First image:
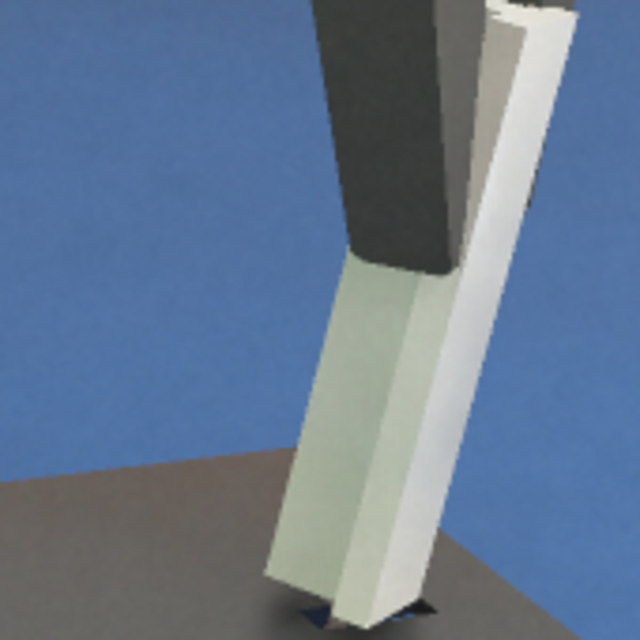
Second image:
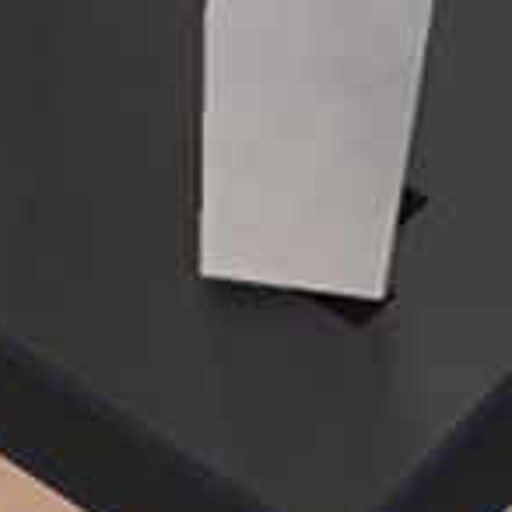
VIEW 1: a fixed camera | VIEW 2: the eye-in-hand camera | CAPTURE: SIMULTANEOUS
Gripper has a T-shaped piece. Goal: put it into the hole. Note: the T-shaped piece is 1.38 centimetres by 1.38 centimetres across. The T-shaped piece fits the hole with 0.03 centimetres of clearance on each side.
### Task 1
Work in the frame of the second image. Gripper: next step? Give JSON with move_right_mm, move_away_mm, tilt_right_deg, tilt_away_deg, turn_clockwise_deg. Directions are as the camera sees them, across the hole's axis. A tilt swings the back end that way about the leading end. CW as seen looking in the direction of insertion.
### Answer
{"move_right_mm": 3.6, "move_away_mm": -0.3, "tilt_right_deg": -7, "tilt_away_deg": 5, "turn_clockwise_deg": 36}
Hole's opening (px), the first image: (346, 592)
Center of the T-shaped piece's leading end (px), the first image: (333, 590)
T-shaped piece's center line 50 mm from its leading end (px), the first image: (450, 146)
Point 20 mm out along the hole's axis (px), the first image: (367, 423)
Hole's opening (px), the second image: (344, 232)
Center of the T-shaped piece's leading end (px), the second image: (297, 215)
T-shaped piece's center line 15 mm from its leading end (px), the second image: (311, 68)
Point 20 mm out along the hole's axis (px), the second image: (334, 13)
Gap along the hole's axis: 1.6 mm
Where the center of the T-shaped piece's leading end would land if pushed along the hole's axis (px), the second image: (298, 230)
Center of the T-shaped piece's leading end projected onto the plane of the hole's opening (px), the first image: (332, 604)

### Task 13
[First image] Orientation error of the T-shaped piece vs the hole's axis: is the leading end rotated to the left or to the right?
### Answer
Left
